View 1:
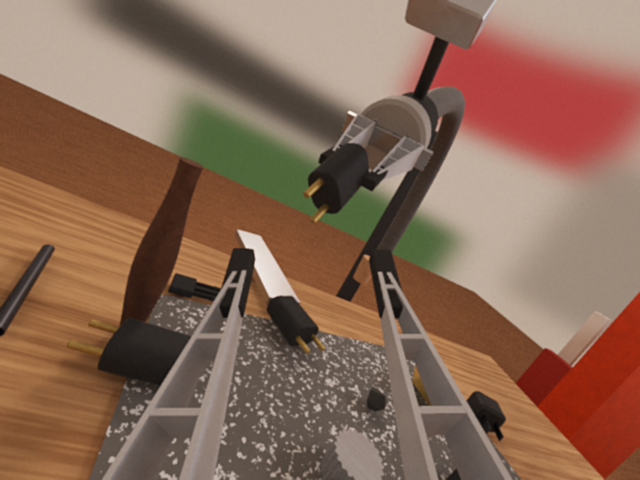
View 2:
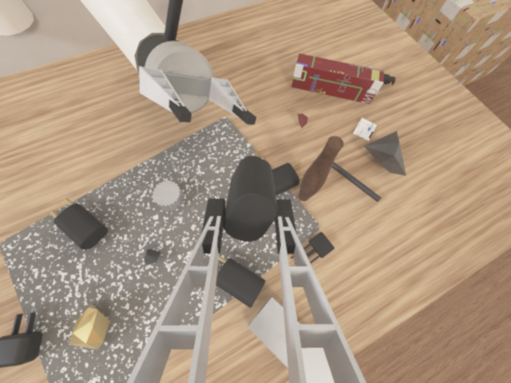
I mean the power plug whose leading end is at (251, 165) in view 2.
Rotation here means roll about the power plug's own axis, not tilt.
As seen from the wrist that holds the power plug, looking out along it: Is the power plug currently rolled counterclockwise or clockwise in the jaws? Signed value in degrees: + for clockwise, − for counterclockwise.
25.3
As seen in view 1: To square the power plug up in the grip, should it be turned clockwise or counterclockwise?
Clockwise
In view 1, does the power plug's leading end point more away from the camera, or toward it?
Toward
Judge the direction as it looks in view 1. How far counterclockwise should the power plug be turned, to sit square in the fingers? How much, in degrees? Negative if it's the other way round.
-25.3
